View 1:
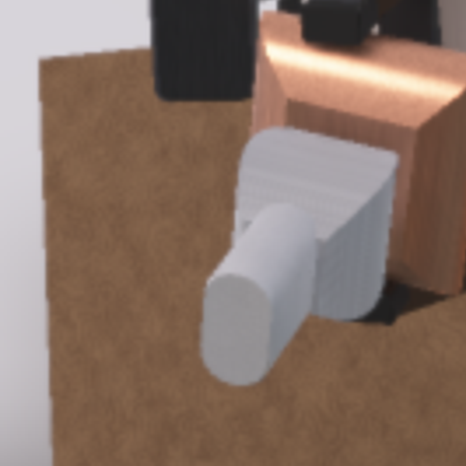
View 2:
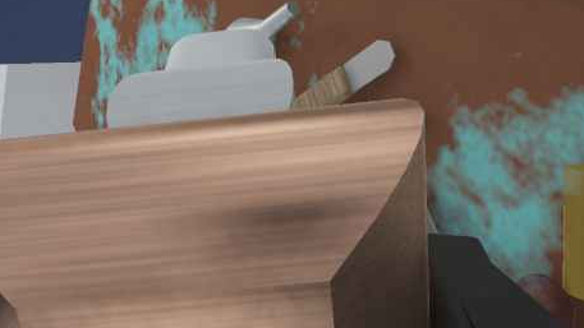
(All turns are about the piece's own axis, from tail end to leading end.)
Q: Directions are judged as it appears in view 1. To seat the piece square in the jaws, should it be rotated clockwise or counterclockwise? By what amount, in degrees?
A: 12° counterclockwise
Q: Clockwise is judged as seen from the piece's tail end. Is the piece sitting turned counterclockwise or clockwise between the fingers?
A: Counterclockwise
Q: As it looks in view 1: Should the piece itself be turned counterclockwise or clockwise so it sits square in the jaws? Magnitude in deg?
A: 12° counterclockwise
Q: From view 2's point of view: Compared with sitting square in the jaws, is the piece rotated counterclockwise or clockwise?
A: Counterclockwise
